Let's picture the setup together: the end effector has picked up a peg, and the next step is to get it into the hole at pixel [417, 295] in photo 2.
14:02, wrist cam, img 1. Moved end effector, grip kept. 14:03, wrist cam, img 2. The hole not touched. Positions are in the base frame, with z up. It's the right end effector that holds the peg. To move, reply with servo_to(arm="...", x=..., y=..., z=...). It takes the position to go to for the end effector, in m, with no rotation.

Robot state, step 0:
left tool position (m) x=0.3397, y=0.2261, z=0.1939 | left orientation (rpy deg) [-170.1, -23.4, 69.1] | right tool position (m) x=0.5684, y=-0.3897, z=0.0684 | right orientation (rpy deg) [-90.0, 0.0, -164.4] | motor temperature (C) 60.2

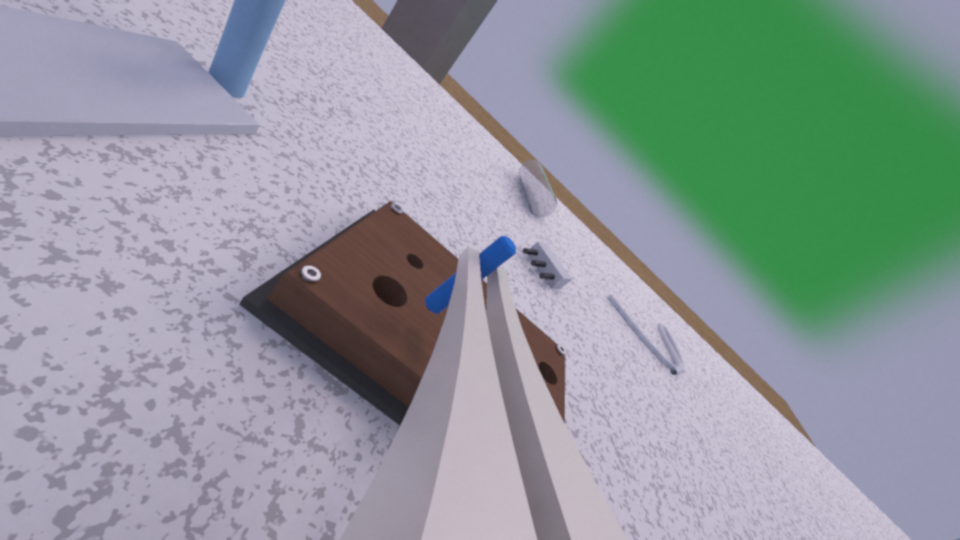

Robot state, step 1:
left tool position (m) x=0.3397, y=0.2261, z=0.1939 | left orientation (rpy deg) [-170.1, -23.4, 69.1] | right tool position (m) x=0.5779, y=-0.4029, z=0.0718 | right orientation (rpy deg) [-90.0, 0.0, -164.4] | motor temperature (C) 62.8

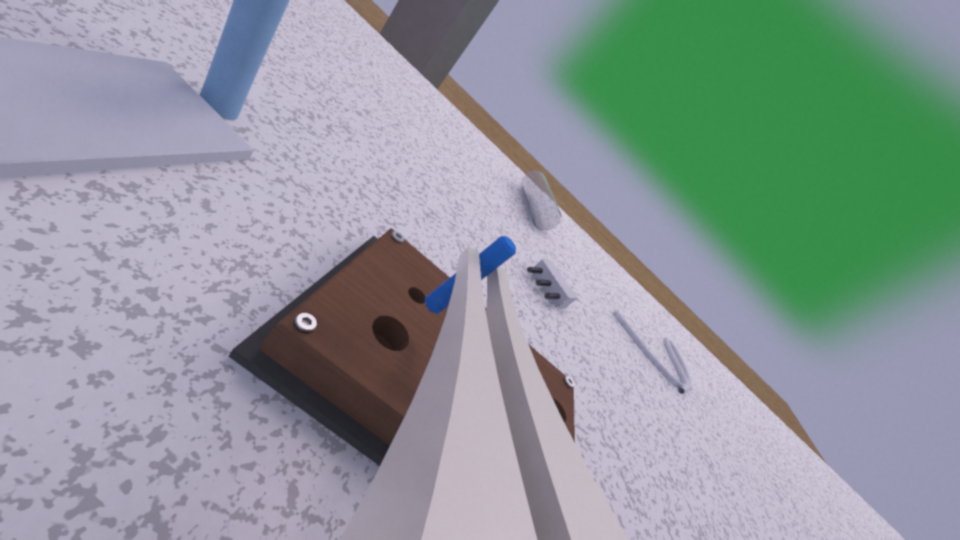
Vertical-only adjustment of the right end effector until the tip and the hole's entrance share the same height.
servo_to(arm="right", x=0.5779, y=-0.4029, z=0.0589)
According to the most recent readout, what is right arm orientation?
[-90.0, 0.0, -164.4]
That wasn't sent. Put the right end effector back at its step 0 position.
servo_to(arm="right", x=0.5684, y=-0.3897, z=0.0684)
